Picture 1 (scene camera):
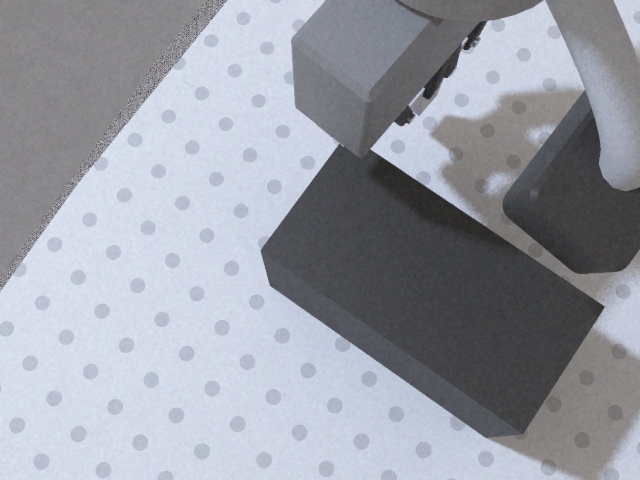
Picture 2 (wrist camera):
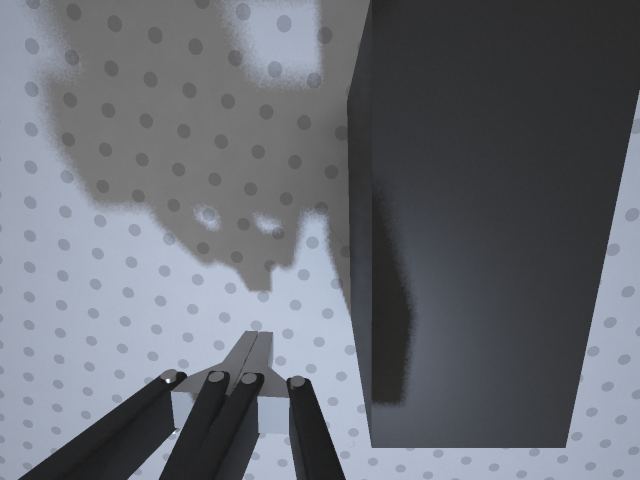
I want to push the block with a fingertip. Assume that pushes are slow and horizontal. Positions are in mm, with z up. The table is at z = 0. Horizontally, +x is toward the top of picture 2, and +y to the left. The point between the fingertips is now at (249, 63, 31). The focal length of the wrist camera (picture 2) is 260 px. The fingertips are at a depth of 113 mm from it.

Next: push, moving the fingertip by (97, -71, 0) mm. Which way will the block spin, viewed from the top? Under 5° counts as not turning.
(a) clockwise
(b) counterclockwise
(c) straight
a
